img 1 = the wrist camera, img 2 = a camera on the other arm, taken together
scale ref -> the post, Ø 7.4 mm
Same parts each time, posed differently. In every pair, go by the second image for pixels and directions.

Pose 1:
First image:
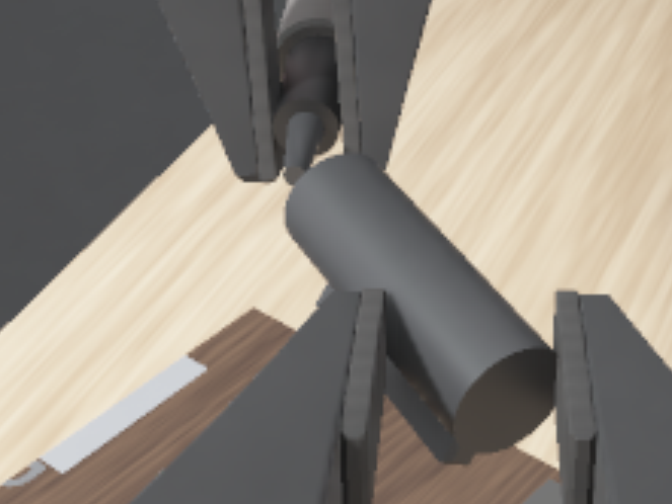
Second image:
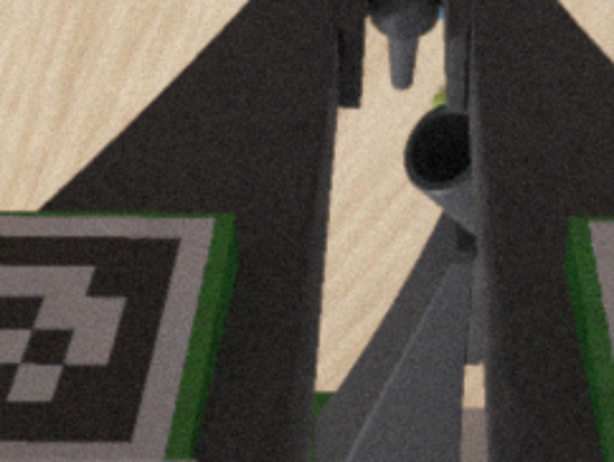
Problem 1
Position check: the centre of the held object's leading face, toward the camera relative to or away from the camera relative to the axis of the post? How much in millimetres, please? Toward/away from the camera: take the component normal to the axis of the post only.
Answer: Toward, 1.5 mm

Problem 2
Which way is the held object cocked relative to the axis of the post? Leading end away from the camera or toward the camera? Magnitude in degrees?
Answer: Toward, 10.4 degrees
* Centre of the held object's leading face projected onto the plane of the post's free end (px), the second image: (448, 96)

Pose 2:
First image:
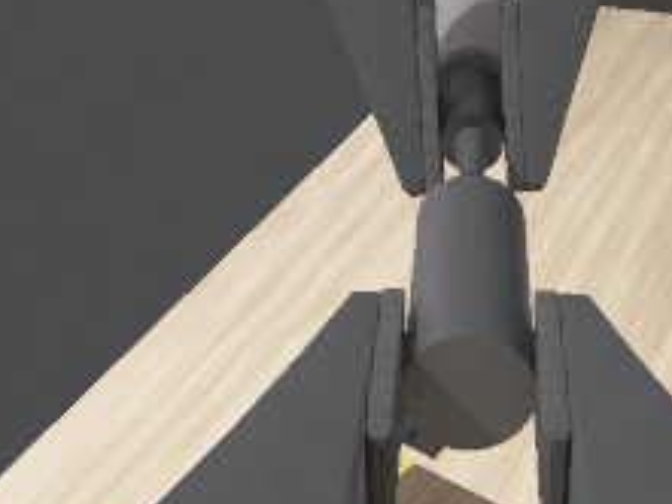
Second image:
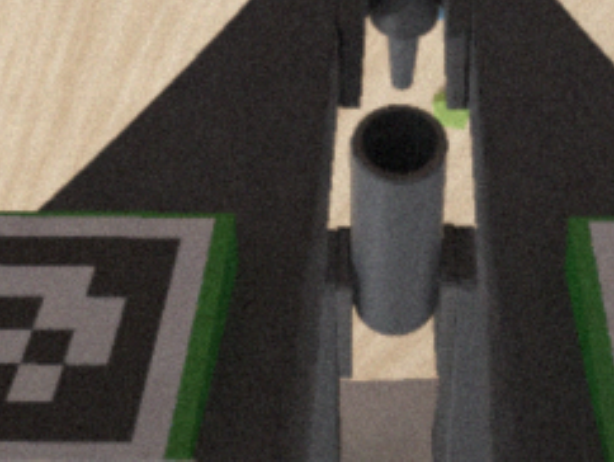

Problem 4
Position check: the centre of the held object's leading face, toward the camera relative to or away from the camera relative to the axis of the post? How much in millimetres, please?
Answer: 0.0 mm

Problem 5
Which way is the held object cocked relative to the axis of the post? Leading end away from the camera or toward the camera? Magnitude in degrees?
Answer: 0.0 degrees
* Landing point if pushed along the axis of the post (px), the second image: (401, 81)

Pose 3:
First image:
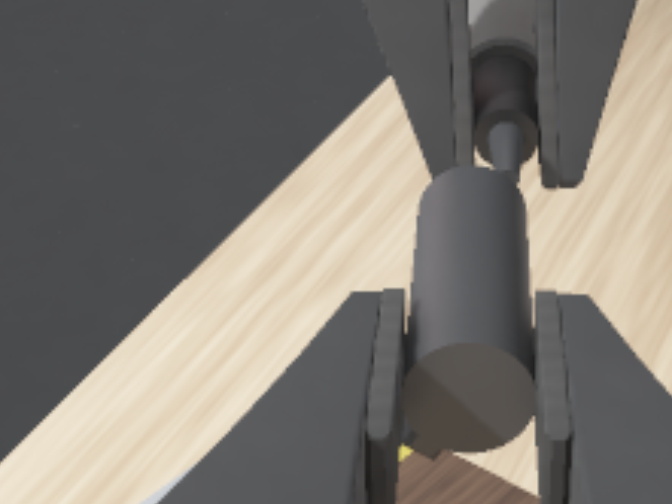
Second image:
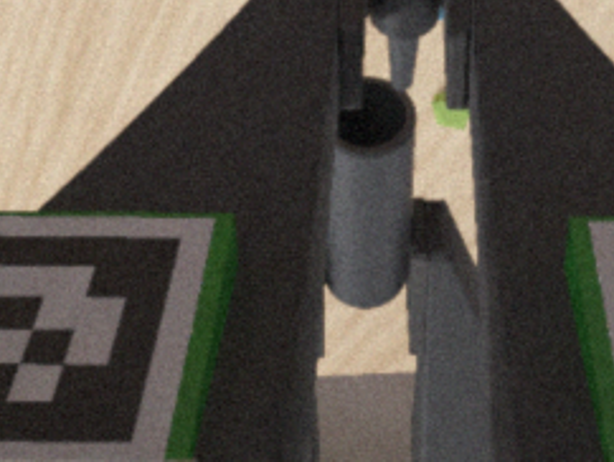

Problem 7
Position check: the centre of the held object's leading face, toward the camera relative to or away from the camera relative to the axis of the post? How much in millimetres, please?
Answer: Away, 0.5 mm

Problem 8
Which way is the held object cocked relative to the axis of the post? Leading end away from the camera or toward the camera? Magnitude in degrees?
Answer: Toward, 1.5 degrees
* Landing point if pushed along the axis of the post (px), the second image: (367, 77)

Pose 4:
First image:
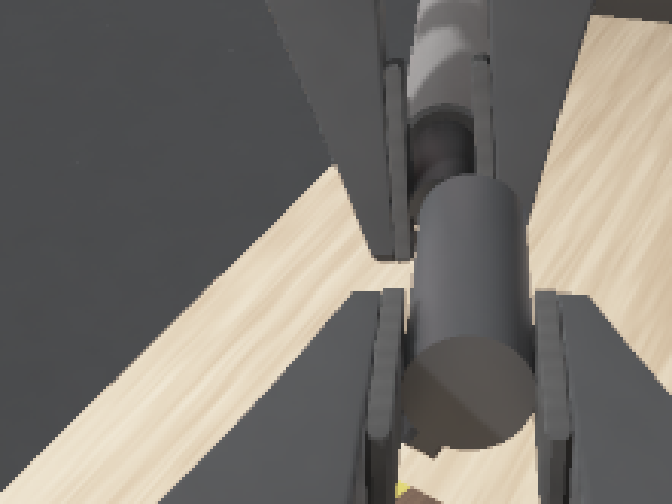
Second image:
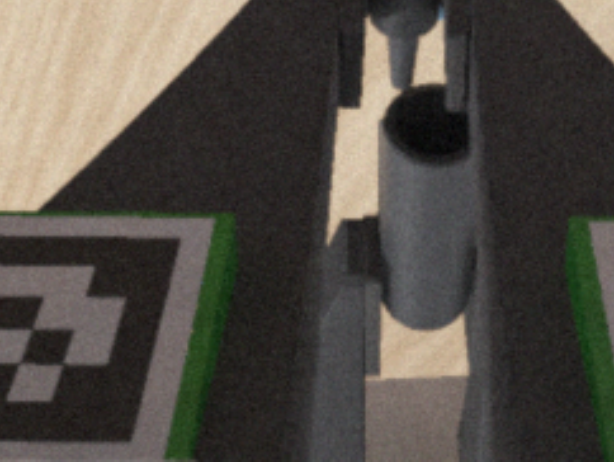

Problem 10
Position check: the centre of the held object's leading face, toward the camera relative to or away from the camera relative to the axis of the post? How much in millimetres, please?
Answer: Toward, 3.5 mm

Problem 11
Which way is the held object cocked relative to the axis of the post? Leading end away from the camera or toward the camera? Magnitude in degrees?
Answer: 0.0 degrees
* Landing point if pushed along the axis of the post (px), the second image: (435, 112)

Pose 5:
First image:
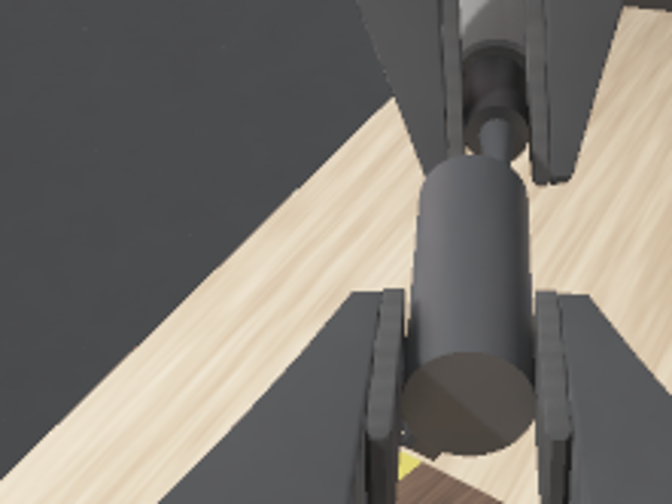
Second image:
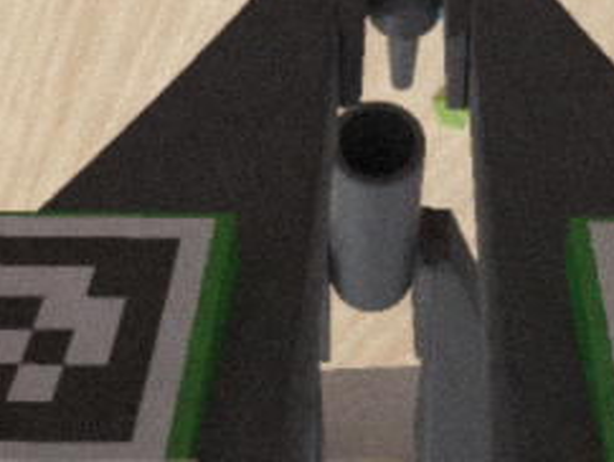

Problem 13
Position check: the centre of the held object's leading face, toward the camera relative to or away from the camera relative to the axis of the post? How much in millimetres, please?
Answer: Toward, 1.0 mm

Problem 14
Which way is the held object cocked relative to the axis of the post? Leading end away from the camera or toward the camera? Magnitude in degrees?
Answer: Toward, 6.6 degrees
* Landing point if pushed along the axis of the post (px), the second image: (377, 89)

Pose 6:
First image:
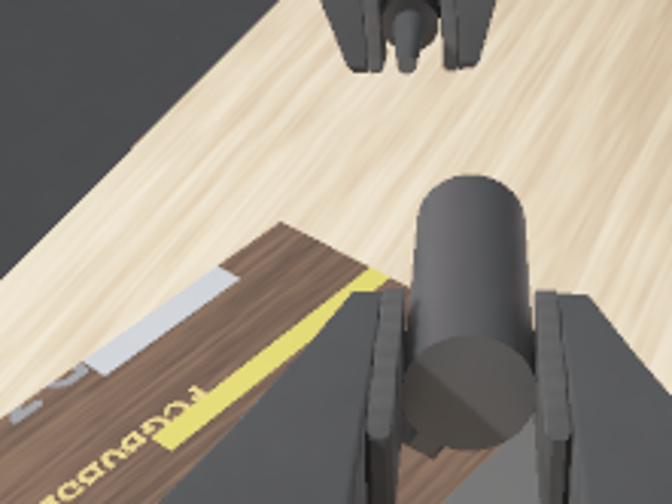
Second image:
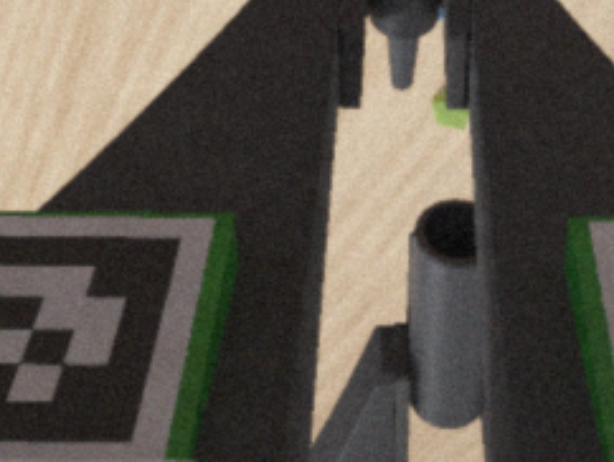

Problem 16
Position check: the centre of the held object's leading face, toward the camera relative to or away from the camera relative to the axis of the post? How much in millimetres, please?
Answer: Away, 2.4 mm

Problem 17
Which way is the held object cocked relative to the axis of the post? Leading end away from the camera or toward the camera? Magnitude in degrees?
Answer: Away, 8.1 degrees
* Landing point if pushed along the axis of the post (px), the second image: (472, 67)
